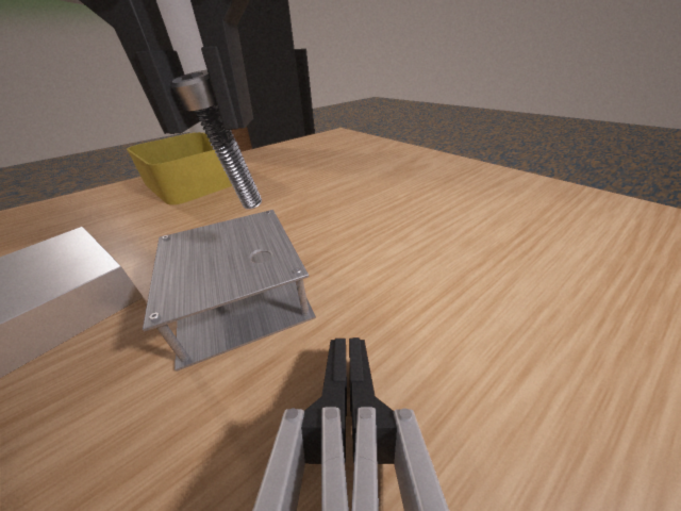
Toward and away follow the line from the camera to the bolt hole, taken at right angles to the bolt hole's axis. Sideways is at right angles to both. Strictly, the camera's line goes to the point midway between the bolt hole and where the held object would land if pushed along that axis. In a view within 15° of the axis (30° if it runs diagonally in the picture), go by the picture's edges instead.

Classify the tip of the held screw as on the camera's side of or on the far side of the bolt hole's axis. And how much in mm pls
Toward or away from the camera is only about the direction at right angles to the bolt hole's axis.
far side, 1.1 mm
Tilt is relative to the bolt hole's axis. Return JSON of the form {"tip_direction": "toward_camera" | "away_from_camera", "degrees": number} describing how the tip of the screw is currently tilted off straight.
{"tip_direction": "away_from_camera", "degrees": 6.8}
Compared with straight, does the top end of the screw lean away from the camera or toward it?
toward
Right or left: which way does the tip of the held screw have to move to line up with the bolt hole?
left
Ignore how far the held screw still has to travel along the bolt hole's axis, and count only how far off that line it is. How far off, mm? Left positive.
-3.9 mm
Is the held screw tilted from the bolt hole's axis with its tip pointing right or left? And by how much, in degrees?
right, 8.9°
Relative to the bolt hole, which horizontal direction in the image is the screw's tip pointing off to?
Right
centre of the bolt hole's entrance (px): (260, 255)
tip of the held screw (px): (252, 203)
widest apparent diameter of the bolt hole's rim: 20 px
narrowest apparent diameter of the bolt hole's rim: 11 px
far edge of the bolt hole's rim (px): (259, 250)
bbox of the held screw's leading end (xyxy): [243, 197, 262, 209]
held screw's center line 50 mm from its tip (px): (210, 115)
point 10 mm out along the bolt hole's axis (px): (257, 243)
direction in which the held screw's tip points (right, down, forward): [0.15, 0.67, 0.72]
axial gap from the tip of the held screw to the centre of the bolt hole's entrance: 37.0 mm
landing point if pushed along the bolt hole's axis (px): (266, 253)
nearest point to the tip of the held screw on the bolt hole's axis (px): (246, 205)
